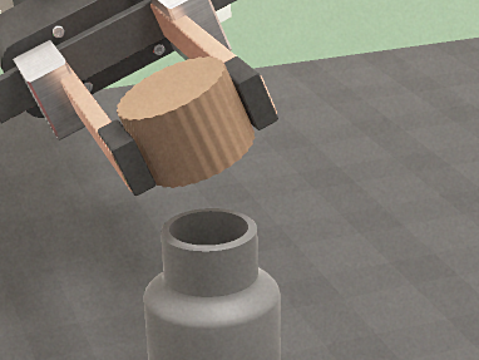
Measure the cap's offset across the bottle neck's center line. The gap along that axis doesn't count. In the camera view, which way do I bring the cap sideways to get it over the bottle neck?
To the right

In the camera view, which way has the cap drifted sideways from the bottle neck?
To the left

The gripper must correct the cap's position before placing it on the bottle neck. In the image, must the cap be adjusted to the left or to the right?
To the right

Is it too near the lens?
No

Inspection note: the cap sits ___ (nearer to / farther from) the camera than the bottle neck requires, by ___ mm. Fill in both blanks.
Farther from, 6.3 mm

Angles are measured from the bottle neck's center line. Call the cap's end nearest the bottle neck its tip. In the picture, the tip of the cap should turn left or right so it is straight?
left

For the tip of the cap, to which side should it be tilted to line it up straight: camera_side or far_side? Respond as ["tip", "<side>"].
["tip", "camera_side"]
